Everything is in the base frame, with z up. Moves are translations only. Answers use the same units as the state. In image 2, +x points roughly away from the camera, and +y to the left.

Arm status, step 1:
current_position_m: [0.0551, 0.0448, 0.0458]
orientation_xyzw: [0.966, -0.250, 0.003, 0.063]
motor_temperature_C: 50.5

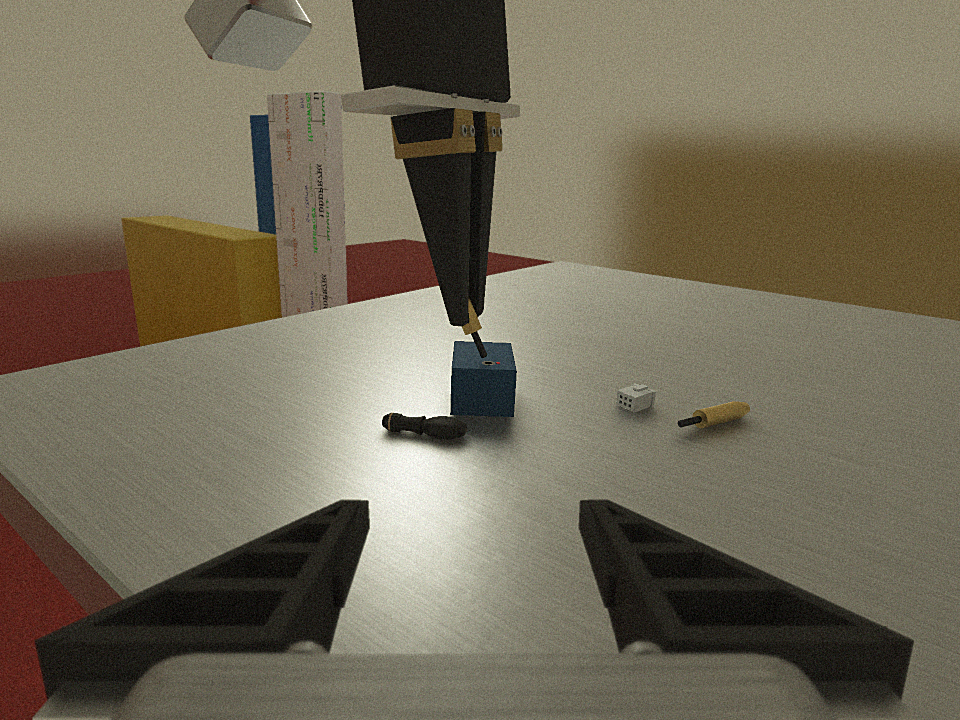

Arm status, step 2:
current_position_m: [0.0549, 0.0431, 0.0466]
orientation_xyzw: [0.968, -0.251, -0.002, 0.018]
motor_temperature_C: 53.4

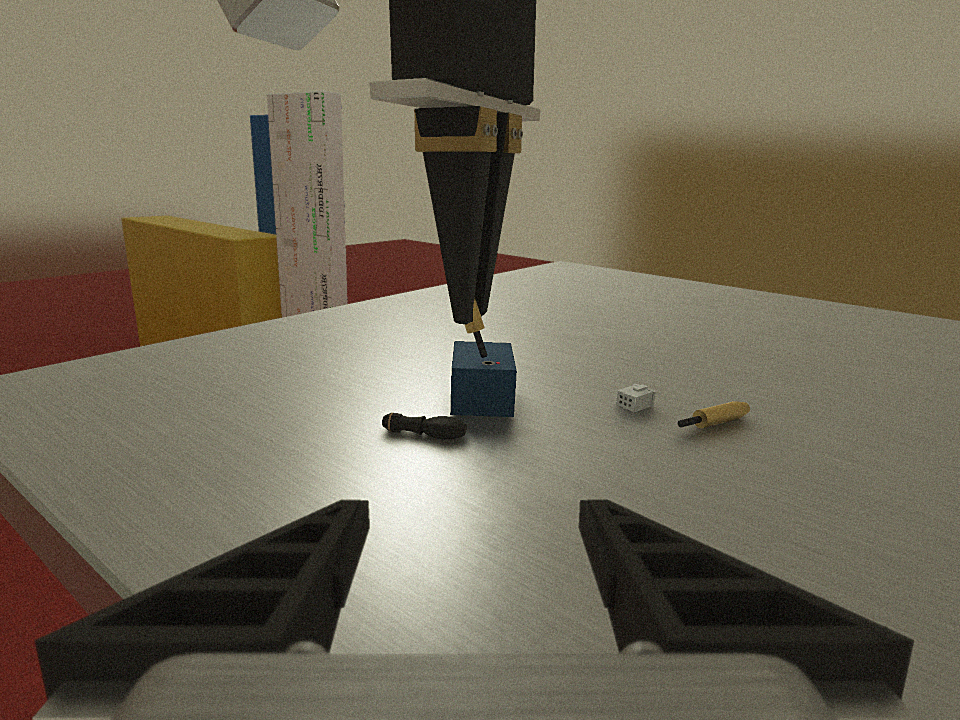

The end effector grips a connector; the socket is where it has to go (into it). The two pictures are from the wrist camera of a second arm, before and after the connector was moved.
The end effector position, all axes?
[0.0549, 0.0431, 0.0466]

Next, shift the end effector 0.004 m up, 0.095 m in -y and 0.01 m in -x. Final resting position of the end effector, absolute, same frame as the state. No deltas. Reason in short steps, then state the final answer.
Now at [0.0549, 0.0431, 0.0466]
Move by [-0.0100, -0.0950, 0.0040]
x: 0.0549 - 0.0100 = 0.0449
y: 0.0431 - 0.0950 = -0.0519
z: 0.0466 + 0.0040 = 0.0506
So: [0.0449, -0.0519, 0.0506]

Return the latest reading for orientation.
[0.968, -0.251, -0.002, 0.018]

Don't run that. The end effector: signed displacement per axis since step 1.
[-0.0002, -0.0017, 0.0008]
